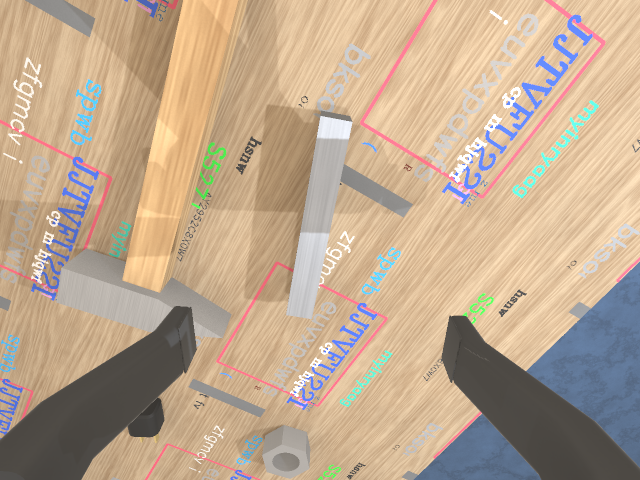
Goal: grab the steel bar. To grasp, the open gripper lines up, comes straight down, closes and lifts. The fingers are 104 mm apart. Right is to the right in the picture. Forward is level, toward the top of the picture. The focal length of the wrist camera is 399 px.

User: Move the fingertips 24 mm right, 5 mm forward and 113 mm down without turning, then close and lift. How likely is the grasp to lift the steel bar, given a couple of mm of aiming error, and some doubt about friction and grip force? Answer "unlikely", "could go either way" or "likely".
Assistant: likely

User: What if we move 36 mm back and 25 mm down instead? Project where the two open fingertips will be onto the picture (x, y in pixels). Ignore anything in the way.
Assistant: (218, 356) and (423, 363)

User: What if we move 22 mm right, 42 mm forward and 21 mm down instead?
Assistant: (249, 215) and (497, 223)

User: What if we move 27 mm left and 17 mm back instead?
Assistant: (137, 359) and (377, 367)
